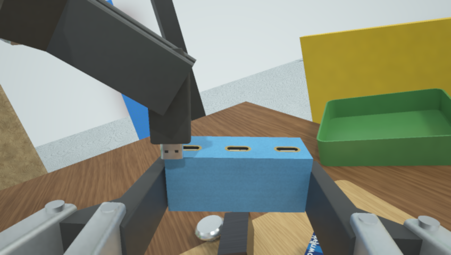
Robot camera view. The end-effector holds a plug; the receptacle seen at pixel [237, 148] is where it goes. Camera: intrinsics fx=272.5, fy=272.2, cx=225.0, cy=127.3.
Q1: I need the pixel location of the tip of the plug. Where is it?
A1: (172, 158)

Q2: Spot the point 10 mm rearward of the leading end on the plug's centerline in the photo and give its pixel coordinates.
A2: (171, 133)

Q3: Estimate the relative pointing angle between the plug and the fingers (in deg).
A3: 58

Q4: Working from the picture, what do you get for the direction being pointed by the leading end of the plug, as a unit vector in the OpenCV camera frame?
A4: [-0.02, 0.94, 0.33]

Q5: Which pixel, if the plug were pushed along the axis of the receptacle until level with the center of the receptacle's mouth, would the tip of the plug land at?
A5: (172, 158)

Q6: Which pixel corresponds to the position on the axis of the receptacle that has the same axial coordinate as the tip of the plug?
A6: (237, 147)

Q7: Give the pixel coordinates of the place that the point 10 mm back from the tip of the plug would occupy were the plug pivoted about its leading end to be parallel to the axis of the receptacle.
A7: (170, 133)

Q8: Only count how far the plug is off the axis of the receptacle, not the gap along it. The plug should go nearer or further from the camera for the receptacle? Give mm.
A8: Further, 7.7 mm.

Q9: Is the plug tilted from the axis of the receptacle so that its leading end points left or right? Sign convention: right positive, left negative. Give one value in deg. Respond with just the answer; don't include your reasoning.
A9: 0
